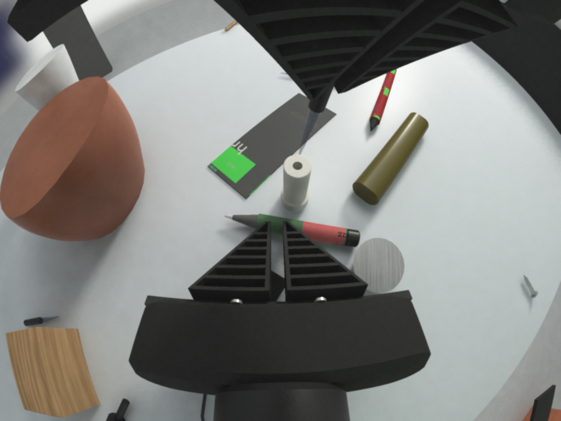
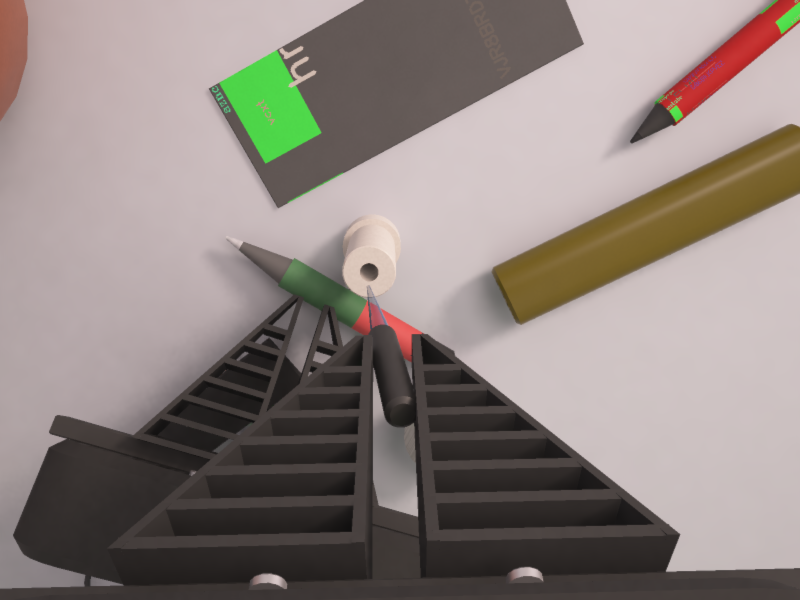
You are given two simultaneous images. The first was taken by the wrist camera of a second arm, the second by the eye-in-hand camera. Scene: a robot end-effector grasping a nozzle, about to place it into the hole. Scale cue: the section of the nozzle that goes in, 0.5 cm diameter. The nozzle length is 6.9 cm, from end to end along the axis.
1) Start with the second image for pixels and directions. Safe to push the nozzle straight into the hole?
Not yet. Tilt the nozzle's back end 6.7° to the left and 4.8° toward the top of the picture, pivoting on its leading end. Shift the nozzle 1.0 mm toward the top of the picture. Then guide it straight in.
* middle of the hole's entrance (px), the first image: [297, 165]
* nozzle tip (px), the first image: [299, 154]
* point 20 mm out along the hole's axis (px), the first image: [299, 143]
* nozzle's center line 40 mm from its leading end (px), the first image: [320, 97]
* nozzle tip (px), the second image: [368, 286]
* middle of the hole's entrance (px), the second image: [369, 272]
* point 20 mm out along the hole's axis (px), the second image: [367, 290]
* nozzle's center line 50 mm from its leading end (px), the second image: [390, 368]
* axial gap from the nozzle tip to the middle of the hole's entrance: 12.2 mm
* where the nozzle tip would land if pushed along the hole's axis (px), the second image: [369, 275]
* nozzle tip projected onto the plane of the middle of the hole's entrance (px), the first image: [298, 167]
